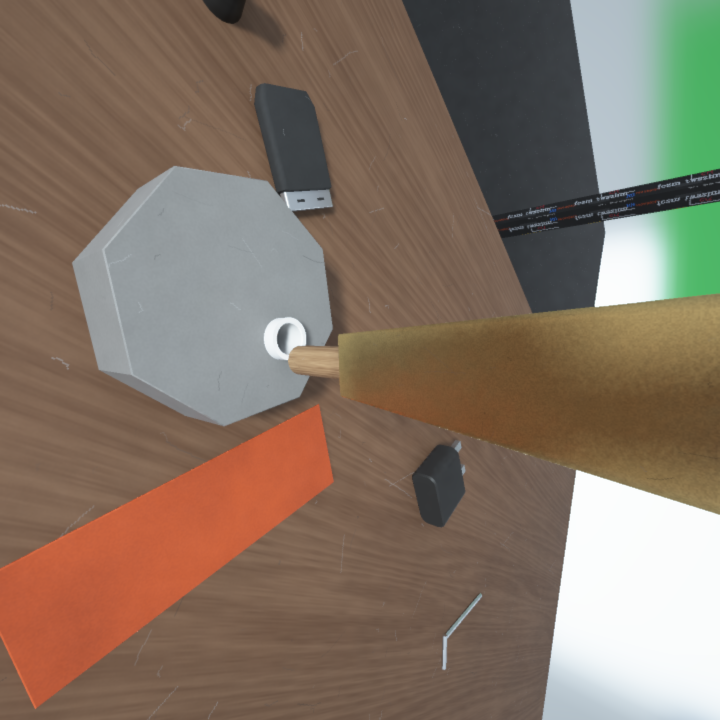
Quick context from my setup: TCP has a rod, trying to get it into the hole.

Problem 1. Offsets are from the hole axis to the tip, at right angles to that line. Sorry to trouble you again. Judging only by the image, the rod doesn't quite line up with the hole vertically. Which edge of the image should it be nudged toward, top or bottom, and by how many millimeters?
Top, 7.5 mm
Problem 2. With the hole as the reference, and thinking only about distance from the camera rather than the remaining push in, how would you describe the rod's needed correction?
Closer to the camera
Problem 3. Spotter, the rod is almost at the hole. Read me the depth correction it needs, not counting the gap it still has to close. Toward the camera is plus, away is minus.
+4.5 mm
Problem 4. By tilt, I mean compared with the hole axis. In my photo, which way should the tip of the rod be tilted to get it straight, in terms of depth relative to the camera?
Toward the camera
